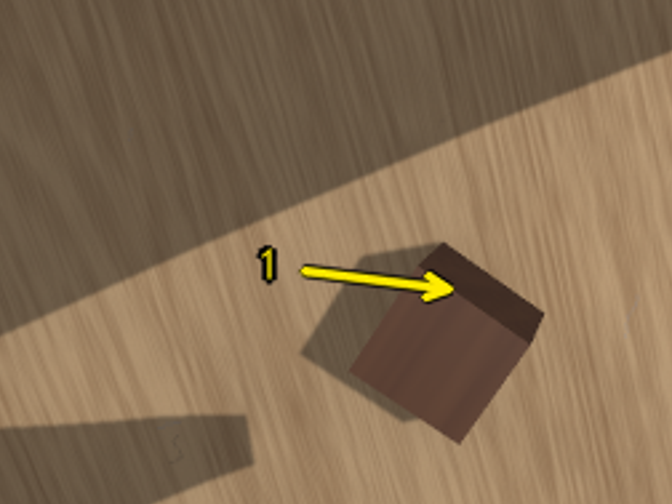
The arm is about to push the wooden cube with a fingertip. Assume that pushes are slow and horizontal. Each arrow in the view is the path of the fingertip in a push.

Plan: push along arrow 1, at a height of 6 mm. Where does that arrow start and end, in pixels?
From (305, 271) to (448, 289)

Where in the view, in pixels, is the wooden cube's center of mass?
(451, 341)

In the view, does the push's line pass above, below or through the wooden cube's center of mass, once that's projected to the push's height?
Above it

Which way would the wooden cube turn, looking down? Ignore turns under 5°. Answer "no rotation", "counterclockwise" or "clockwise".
clockwise
